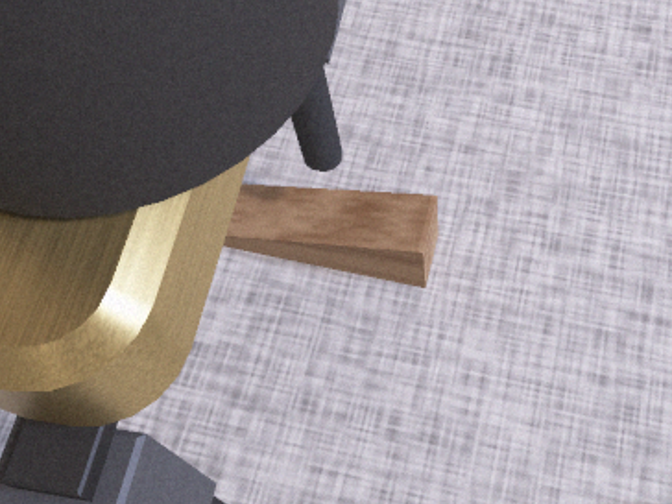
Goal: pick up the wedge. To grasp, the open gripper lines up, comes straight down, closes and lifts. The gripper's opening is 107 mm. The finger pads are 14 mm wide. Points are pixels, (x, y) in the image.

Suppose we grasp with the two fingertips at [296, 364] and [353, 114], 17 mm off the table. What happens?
It's held firmly, and lifts cleanly.
